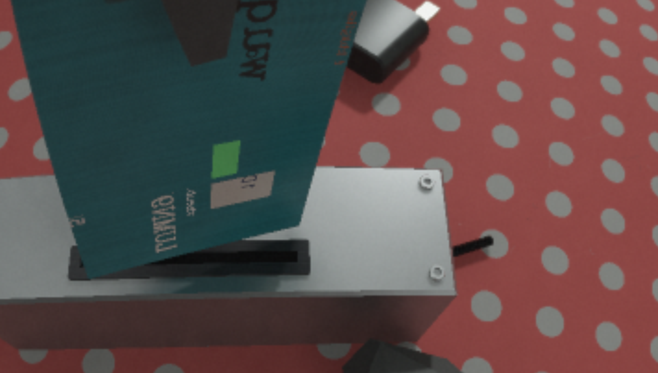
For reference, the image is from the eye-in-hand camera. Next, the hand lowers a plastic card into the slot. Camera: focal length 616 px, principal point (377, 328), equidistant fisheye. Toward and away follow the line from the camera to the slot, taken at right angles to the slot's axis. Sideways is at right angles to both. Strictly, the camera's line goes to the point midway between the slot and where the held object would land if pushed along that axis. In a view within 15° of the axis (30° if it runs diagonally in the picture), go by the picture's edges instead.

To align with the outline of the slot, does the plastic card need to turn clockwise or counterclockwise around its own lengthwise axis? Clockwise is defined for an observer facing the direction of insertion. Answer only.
Clockwise

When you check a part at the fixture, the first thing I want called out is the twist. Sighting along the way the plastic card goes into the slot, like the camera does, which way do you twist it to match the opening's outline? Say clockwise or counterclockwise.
clockwise

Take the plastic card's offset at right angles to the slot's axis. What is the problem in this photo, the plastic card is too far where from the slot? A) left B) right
B

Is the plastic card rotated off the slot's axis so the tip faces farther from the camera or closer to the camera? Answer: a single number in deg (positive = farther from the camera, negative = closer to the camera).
-4

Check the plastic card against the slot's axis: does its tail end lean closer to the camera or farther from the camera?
Farther

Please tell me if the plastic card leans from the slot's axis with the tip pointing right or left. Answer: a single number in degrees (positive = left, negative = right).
8

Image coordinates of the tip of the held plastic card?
(195, 249)

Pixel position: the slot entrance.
(186, 258)

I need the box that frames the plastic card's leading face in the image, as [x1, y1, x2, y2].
[93, 224, 294, 278]

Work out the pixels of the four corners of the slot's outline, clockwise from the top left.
(80, 256), (297, 250), (297, 261), (79, 267)

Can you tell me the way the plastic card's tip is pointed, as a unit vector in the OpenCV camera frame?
[-0.25, 0.38, 0.89]

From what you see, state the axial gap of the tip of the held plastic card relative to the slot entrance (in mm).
5.1

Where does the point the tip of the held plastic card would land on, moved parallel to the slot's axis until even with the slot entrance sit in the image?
(197, 257)

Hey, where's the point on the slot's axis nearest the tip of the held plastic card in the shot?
(183, 250)

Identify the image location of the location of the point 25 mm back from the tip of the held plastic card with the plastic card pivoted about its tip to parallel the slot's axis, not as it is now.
(182, 202)

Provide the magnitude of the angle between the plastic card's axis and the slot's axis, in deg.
9
